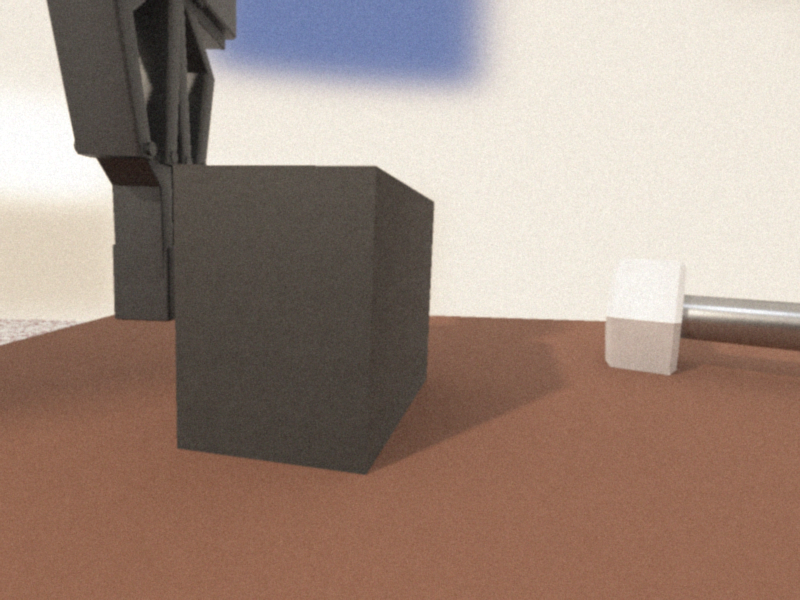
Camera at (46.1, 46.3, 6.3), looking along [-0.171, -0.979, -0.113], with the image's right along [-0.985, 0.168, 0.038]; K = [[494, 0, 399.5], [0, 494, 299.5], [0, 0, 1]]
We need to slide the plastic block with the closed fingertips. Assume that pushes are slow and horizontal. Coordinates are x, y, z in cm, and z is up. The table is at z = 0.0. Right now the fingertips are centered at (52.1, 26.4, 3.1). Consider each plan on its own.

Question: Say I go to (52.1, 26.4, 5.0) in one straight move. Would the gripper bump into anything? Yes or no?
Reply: No

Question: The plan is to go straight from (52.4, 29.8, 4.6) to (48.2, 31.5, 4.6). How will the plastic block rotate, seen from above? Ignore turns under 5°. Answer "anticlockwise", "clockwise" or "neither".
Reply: anticlockwise

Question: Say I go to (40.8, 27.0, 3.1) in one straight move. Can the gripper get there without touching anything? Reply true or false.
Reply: false

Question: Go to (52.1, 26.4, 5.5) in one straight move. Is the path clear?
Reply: Yes.

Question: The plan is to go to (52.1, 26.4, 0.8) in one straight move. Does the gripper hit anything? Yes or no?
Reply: No
